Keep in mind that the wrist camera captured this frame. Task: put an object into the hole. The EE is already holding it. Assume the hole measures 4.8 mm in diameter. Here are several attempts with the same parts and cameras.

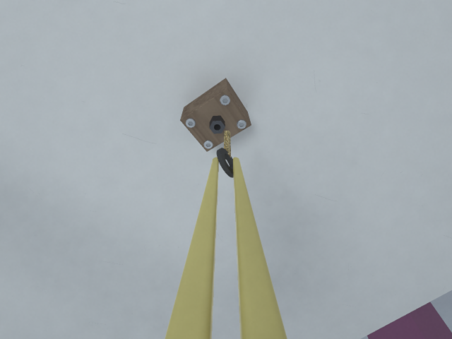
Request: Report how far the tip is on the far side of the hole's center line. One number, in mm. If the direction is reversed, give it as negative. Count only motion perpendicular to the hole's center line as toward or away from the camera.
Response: -4.2
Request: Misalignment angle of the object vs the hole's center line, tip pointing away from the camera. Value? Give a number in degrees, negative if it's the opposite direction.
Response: 1
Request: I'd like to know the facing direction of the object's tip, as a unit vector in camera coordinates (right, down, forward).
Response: [0.00, -0.58, 0.81]

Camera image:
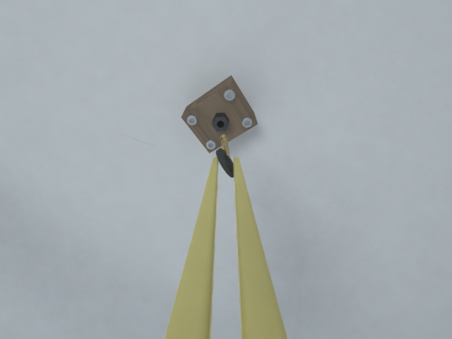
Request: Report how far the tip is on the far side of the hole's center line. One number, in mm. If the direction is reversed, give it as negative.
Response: 5.8
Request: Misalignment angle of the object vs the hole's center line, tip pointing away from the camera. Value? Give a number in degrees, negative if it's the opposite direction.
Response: 0
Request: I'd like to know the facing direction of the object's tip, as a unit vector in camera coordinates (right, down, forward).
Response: [-0.05, -0.52, 0.85]
